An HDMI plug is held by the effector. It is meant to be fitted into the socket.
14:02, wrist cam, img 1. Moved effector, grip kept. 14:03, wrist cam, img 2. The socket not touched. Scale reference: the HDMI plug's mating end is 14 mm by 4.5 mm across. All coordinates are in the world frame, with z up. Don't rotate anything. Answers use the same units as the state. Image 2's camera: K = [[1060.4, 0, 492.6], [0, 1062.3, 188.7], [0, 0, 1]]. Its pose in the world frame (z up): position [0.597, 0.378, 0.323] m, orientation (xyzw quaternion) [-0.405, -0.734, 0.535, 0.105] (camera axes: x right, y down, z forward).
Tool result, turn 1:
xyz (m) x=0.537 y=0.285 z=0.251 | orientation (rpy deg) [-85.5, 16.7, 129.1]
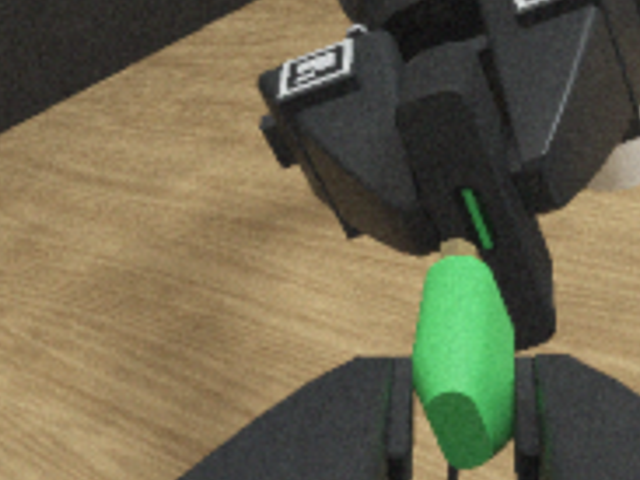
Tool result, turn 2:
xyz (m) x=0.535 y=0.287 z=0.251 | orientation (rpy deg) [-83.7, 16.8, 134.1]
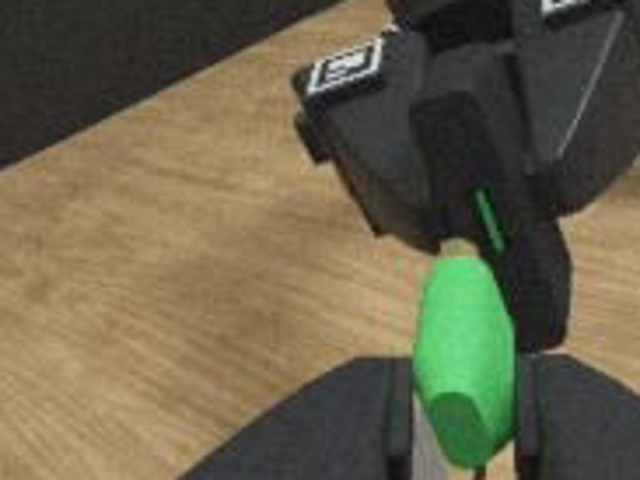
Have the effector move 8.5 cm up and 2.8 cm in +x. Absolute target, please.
x=0.563 y=0.287 z=0.336
